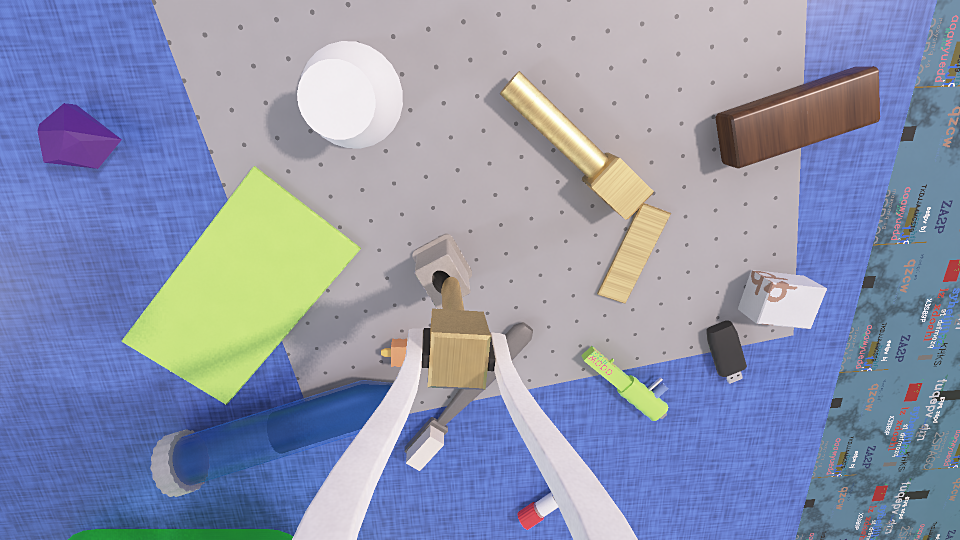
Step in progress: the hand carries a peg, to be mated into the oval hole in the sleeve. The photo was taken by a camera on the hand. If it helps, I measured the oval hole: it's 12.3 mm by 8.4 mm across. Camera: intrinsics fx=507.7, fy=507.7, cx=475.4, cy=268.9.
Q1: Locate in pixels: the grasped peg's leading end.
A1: (450, 290)

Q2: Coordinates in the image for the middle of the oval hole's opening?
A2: (442, 282)

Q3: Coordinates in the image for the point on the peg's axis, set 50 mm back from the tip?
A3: (455, 330)

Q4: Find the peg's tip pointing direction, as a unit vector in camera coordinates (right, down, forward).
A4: [-0.08, -0.23, 0.97]

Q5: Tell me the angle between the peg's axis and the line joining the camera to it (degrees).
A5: 15°

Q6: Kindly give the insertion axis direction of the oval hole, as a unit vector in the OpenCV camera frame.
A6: [-0.07, -0.36, 0.93]

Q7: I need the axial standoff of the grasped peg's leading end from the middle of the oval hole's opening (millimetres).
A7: 3.5 mm

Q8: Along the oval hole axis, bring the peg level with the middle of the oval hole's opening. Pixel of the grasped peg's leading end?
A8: (450, 286)

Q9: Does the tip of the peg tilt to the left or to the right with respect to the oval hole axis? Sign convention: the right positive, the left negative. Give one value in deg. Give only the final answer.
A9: -1

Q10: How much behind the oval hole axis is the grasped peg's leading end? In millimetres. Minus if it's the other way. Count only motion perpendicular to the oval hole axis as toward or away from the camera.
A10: 2.0

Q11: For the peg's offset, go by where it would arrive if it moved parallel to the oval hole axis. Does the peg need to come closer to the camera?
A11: Yes.

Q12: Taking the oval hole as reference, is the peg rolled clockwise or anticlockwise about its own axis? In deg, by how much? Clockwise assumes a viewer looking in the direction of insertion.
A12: clockwise, 34°

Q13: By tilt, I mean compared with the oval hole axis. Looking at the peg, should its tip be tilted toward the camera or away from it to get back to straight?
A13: toward

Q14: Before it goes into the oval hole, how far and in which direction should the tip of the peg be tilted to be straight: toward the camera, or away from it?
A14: 8° toward the camera

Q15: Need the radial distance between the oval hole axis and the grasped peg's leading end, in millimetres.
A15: 3.9 mm
